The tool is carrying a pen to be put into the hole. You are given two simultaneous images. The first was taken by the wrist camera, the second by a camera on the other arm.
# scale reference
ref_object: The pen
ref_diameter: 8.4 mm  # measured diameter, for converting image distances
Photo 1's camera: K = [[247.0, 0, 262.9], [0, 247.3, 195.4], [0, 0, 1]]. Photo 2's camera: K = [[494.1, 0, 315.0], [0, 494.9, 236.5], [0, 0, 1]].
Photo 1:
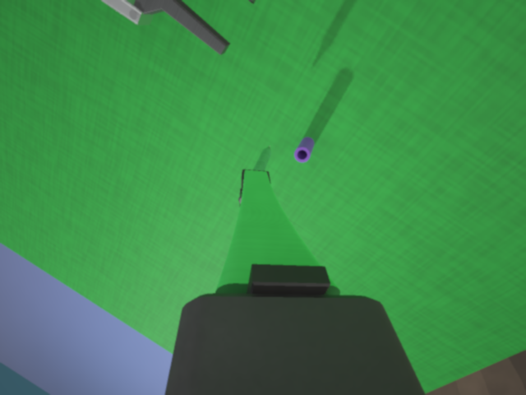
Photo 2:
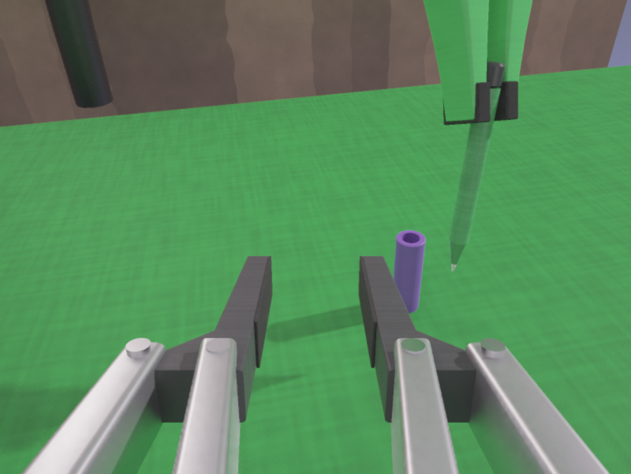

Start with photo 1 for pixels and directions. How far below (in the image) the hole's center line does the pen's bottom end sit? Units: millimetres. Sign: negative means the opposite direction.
-6.3
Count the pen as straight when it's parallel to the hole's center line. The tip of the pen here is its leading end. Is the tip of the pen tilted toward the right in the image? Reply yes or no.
no
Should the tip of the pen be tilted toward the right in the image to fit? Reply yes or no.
yes
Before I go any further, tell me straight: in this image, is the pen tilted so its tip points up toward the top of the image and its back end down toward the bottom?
Yes
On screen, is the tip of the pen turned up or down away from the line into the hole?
up
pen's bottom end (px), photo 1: x=269, y=145
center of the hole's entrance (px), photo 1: x=302, y=154
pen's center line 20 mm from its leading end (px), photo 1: x=265, y=155
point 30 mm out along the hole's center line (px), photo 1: x=297, y=164
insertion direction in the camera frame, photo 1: [0.26, -0.41, 0.87]
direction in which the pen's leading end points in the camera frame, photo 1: [0.20, -0.56, 0.81]
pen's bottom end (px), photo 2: x=452, y=270
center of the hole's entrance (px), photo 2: x=410, y=237
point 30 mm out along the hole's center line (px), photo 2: x=415, y=183
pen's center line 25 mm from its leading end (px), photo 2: x=462, y=219
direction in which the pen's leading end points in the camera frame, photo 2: [-0.05, 0.90, 0.43]
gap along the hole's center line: 0.2 mm
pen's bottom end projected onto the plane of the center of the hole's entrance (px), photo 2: x=452, y=271
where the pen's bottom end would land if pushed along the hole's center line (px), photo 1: x=269, y=145
